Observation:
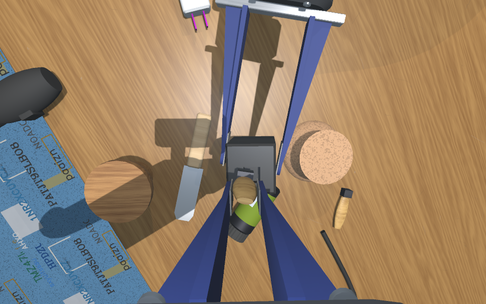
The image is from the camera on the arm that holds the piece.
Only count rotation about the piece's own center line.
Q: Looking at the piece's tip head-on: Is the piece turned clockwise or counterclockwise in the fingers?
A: Counterclockwise

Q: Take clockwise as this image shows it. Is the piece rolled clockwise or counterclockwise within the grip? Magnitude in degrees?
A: Clockwise, 10°

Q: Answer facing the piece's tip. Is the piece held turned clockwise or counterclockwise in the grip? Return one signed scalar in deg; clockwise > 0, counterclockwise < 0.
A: -10
